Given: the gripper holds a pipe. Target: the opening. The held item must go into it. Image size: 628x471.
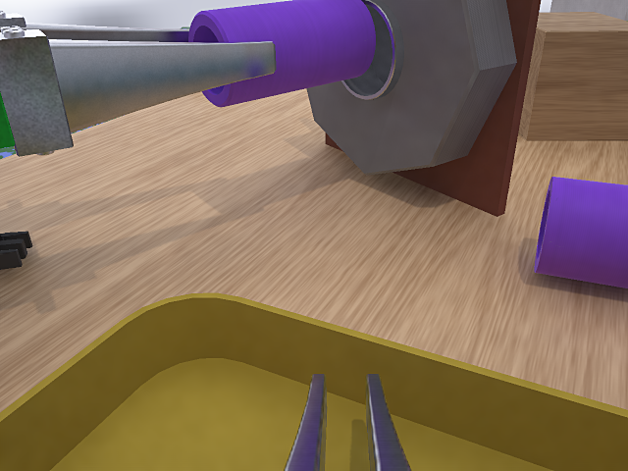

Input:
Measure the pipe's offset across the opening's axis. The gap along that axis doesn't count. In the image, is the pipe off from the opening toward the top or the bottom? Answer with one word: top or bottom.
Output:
top
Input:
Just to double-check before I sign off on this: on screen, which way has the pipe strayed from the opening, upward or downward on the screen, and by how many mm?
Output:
Upward, 7.4 mm
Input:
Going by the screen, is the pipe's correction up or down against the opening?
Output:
The correction is down on the screen.
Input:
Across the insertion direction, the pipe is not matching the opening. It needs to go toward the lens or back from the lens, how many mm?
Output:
Toward the lens, 6.2 mm.
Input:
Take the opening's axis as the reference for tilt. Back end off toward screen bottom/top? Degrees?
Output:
Toward screen bottom, 2°
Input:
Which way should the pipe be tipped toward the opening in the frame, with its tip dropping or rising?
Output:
dropping
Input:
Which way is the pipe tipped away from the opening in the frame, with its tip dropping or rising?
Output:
rising
